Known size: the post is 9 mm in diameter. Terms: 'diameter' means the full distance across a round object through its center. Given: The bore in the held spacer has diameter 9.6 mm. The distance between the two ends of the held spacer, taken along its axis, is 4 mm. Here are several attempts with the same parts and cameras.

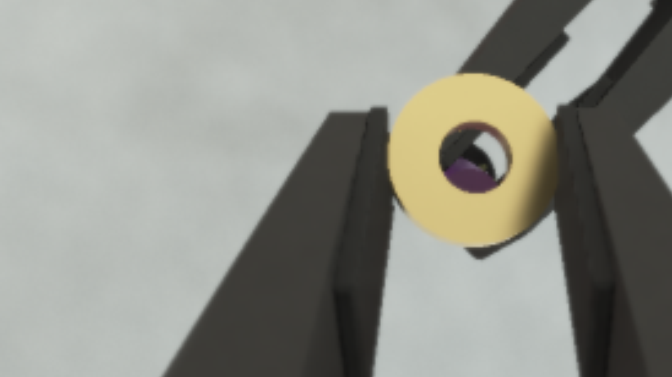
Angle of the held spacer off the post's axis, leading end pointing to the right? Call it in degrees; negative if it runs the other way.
-5
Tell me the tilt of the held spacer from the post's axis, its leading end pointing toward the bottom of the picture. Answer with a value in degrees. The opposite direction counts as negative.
14
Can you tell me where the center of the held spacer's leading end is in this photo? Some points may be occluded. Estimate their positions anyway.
(471, 163)
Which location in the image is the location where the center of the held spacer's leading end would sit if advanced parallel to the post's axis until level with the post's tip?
(467, 161)
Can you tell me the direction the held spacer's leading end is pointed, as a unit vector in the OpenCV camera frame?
[-0.15, 0.30, 0.94]

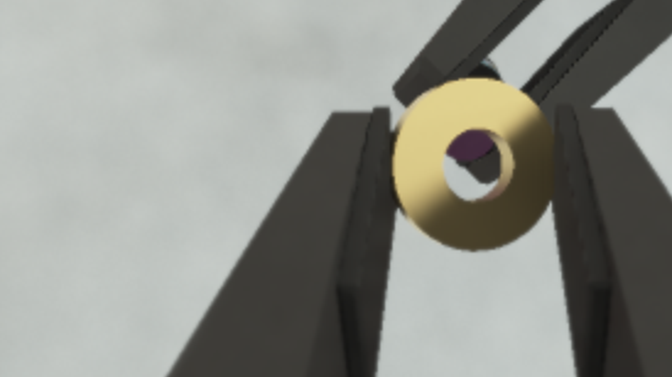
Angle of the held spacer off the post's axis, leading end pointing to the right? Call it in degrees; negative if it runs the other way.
-19
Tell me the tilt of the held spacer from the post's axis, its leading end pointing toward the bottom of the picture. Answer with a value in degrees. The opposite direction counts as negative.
7
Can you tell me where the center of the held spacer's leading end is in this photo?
(468, 164)
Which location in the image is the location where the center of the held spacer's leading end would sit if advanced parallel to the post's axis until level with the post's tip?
(468, 157)
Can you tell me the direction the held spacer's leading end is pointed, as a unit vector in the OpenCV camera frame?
[-0.32, 0.08, 0.94]

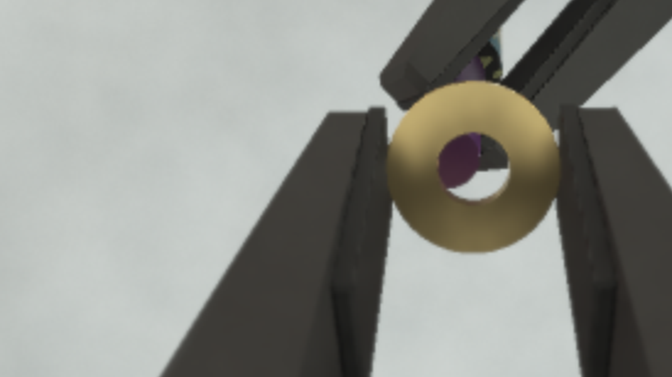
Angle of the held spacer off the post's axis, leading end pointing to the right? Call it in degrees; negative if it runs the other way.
0
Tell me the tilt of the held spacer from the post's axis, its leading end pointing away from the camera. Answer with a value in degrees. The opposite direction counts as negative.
12
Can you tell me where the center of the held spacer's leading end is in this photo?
(473, 164)
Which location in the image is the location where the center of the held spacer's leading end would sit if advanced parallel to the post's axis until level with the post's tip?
(473, 156)
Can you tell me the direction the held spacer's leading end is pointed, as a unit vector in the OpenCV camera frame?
[0.00, -0.04, 1.00]

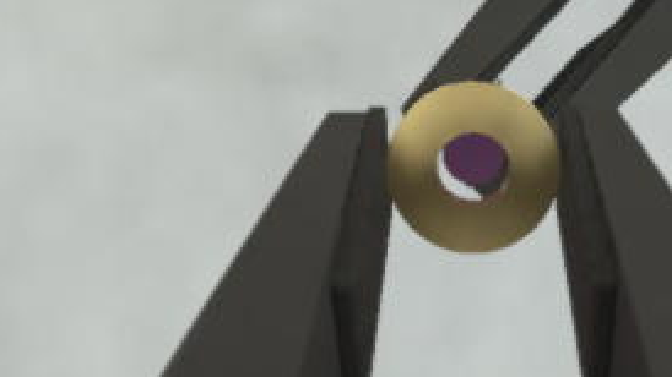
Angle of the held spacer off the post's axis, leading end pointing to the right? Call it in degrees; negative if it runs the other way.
0
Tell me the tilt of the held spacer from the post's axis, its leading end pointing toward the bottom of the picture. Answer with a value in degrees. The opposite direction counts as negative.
0
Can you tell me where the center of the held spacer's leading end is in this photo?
(473, 164)
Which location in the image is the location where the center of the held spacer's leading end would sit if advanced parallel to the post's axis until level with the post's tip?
(473, 153)
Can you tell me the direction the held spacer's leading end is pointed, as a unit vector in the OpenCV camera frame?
[0.00, -0.04, 1.00]
